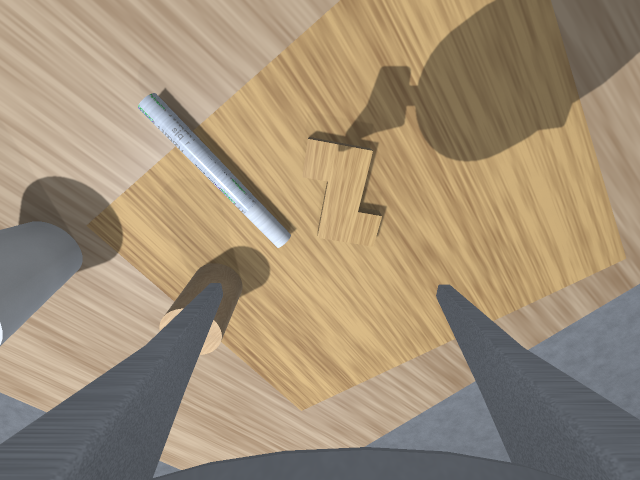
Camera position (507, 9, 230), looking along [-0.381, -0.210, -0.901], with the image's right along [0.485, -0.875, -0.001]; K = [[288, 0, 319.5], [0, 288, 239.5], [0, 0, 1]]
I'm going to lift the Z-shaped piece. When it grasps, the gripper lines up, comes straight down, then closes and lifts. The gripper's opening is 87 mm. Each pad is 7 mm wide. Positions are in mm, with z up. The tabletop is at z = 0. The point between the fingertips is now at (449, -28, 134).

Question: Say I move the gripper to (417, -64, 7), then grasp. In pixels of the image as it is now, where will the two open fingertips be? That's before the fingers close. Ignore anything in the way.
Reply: (292, 246) and (392, 247)

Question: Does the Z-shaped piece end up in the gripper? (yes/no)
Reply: no

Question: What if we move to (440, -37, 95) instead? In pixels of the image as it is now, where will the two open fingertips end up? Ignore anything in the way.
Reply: (254, 266) and (413, 267)

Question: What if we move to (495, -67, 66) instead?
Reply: (349, 191) and (498, 191)

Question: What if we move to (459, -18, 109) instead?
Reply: (227, 234) and (415, 235)

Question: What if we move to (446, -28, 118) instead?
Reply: (231, 272) and (420, 273)

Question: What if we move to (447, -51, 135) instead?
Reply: (271, 316) and (478, 317)

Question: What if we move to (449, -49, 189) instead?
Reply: (234, 455) and (586, 457)

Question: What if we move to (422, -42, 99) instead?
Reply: (248, 297) and (404, 298)
